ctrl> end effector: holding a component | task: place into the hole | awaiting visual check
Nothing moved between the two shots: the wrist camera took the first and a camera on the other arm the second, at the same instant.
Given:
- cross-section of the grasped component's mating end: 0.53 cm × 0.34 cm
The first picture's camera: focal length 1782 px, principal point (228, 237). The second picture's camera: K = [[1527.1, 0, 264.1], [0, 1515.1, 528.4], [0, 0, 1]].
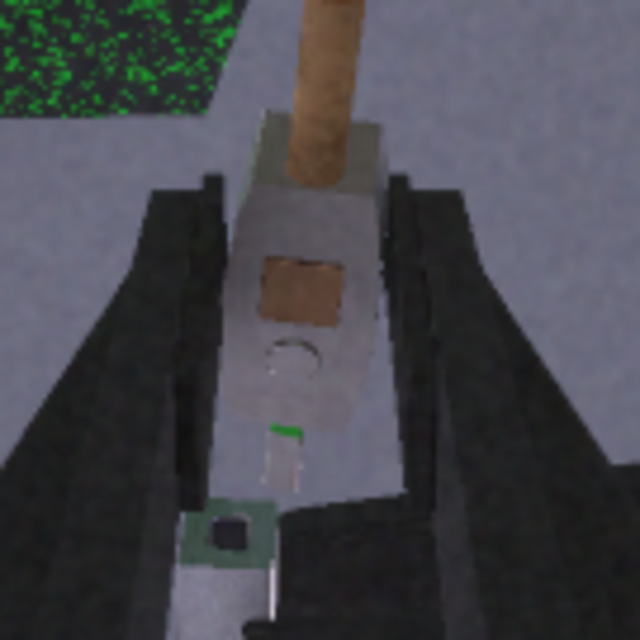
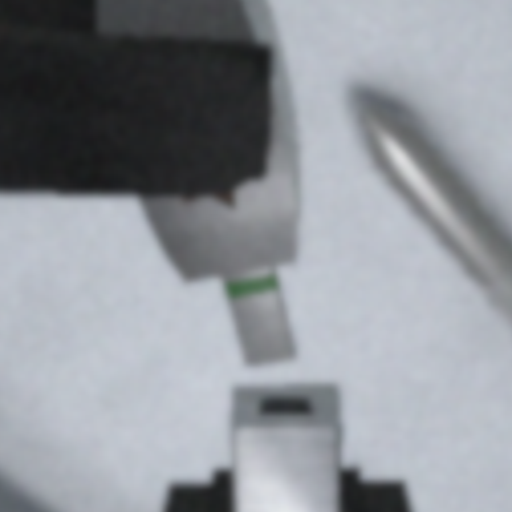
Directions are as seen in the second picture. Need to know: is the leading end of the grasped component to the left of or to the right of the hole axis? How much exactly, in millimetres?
left, 1 mm
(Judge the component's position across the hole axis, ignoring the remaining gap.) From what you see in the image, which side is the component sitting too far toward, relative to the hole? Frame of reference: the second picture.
The left
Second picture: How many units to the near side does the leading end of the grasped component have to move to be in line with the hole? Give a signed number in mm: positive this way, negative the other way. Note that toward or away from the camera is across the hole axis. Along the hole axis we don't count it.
-5
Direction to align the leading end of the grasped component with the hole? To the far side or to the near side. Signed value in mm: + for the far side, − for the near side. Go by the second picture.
5
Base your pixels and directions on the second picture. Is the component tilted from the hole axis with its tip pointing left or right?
right
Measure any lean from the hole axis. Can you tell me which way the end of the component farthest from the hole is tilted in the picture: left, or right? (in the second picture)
Left
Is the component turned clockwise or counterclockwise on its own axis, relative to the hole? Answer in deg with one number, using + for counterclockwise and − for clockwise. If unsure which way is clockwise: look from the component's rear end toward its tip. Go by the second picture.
-3
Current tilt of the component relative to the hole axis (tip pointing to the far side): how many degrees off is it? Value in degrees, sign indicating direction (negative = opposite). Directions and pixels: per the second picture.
4
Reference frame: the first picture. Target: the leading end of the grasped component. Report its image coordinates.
(282, 473)
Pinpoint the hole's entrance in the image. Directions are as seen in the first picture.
(228, 532)
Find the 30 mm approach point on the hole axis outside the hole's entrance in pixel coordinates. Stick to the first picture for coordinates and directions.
(229, 277)
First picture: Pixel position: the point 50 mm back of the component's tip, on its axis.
(329, 57)
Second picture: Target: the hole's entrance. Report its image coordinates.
(285, 405)
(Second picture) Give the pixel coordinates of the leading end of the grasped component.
(272, 355)
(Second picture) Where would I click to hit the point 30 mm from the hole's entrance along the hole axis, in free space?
(282, 127)
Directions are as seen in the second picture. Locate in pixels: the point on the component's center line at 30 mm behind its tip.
(196, 68)
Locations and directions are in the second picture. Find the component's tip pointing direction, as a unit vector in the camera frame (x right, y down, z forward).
[0.22, 0.77, 0.59]
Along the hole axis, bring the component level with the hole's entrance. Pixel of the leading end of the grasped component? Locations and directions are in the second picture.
(273, 430)
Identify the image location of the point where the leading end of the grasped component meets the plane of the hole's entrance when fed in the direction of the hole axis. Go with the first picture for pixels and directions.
(280, 542)
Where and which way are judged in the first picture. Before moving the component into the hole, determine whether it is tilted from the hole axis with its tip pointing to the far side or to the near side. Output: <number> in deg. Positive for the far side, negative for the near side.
12
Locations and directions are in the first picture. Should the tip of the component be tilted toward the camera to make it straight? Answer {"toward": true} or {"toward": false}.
{"toward": true}
